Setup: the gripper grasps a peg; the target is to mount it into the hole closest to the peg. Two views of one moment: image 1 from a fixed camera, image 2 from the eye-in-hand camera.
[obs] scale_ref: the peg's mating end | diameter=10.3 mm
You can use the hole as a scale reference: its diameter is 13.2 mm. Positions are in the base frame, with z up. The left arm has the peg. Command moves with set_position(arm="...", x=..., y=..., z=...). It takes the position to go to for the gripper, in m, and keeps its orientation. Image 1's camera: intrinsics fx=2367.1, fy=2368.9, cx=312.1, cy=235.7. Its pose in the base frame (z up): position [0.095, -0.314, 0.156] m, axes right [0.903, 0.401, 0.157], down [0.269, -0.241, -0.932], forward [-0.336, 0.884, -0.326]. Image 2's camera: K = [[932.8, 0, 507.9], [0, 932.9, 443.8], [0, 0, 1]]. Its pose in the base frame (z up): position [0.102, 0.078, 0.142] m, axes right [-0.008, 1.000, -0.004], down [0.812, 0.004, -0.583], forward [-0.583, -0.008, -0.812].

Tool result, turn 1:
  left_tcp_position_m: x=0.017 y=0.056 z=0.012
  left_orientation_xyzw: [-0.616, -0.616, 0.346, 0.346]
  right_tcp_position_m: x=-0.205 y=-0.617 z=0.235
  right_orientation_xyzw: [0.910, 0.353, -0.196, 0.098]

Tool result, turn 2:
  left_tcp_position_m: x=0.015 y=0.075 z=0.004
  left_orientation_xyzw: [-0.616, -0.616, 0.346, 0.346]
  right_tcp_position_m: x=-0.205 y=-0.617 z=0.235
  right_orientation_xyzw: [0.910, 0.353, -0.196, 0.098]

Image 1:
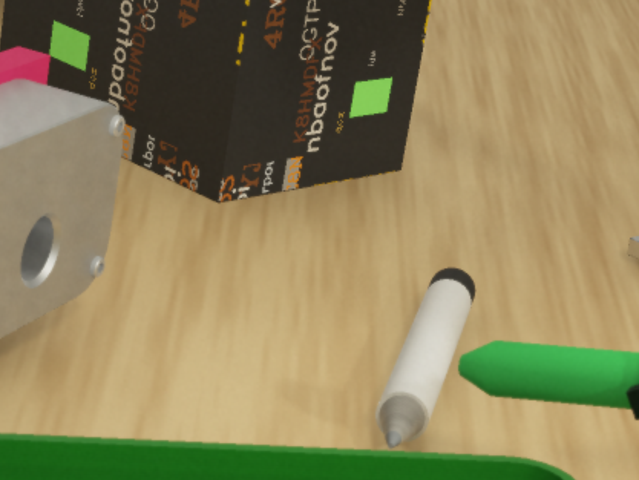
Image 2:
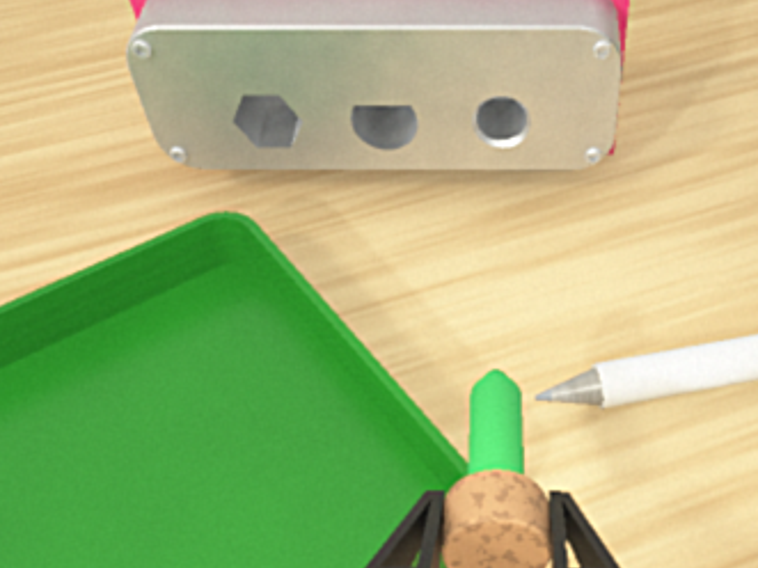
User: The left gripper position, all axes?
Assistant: x=0.015 y=0.075 z=0.004
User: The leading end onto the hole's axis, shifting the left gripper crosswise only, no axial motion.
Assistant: set_position(arm="left", x=0.015, y=0.075, z=0.001)
